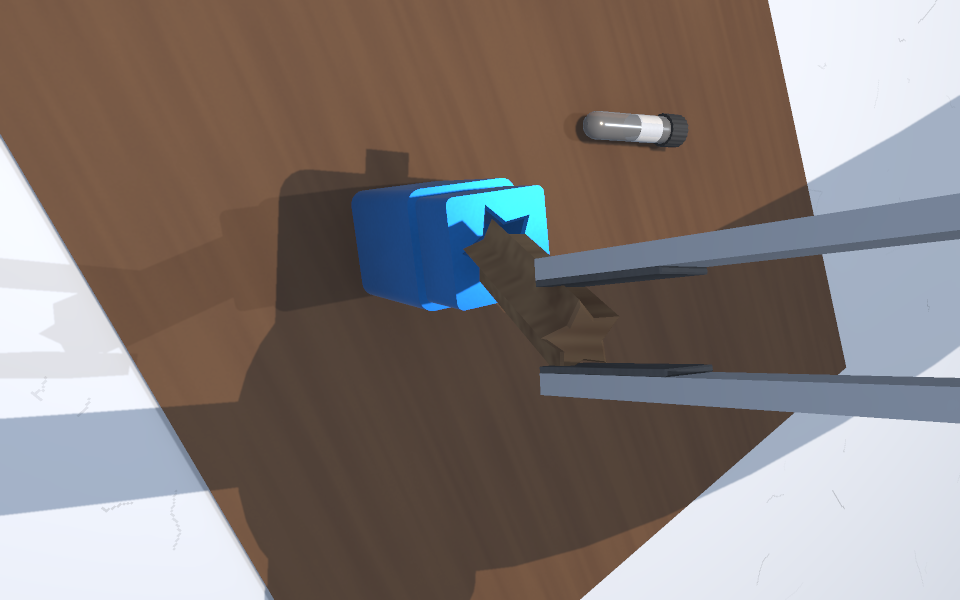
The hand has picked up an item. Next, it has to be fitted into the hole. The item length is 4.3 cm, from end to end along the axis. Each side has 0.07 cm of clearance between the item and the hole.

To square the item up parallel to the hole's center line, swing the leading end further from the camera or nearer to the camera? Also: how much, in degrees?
nearer, 10°
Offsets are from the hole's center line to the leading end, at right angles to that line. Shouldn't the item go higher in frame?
Yes
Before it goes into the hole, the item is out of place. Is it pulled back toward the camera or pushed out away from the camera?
Pulled back
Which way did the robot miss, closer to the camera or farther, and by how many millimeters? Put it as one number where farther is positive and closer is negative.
-4 mm
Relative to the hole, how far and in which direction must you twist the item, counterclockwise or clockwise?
Twist it 11° counterclockwise.
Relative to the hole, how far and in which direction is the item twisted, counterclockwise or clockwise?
It's twisted 11° clockwise.
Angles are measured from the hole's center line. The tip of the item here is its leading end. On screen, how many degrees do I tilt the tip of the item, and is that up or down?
18°, down
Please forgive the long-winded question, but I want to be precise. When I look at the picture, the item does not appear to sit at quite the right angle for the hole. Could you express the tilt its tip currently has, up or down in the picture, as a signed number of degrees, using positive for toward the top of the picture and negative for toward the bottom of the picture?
+18°
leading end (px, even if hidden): (494, 250)
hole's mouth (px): (501, 246)
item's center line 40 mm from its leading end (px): (574, 332)
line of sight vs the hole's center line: 33°
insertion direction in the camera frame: [-0.52, -0.11, 0.85]
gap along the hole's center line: 0.003 m
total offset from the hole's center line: 0.004 m
